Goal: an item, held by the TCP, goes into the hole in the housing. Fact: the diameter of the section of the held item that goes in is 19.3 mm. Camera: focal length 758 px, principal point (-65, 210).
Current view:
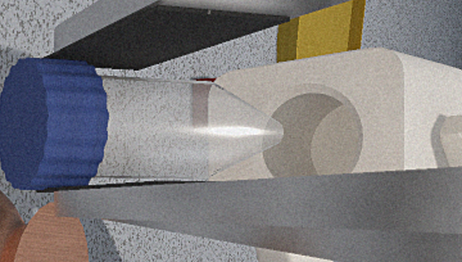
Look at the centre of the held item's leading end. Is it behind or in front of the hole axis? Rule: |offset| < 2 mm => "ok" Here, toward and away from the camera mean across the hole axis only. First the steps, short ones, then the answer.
Tip at (274, 133), hole at (302, 141)
Gap along the axis ≈ 23.2 mm
Pushed straight in, it lands at (332, 139)
Its miss has a component of 28.4 px toward the viewer
Scale that way ≈ 4.35 px/mm
Offset = 28.4 / 4.35 = 6.5 mm
So: In front
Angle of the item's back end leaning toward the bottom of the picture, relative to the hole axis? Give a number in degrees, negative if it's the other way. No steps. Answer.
4
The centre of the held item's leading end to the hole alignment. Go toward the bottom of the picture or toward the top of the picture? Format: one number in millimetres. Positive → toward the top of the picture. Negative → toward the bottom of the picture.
-1.1
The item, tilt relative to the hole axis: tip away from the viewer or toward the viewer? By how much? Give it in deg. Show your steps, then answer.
If it were straight, the item would be seen about 30° from end-on
It's seen about 49° from end-on
Its back end leans 49 - 30 = 19° away from the viewer, so its tip points toward the viewer
So: 19° toward
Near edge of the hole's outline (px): (352, 147)
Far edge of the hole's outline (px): (258, 136)
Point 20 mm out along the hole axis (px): (253, 136)
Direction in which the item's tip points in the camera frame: [0.96, 0.00, 0.29]
